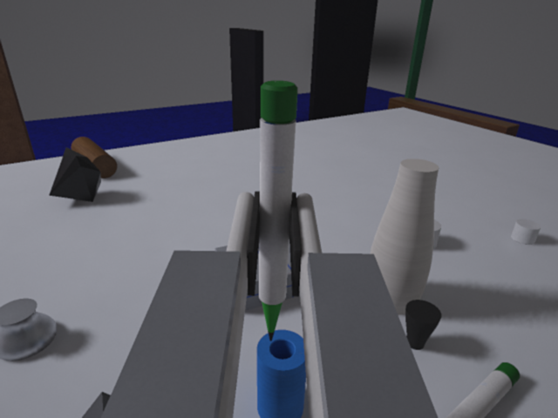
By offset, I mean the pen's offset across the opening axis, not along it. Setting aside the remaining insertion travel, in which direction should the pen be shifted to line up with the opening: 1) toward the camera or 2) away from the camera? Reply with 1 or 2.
2

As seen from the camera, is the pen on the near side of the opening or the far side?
near

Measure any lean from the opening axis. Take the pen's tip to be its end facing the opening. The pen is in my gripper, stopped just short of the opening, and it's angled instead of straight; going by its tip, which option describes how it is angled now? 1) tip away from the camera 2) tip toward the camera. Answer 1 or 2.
1

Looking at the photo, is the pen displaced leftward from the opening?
Yes

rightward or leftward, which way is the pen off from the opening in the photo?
leftward

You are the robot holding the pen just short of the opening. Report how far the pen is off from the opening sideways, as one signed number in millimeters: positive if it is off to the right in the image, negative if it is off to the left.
-5.1 mm
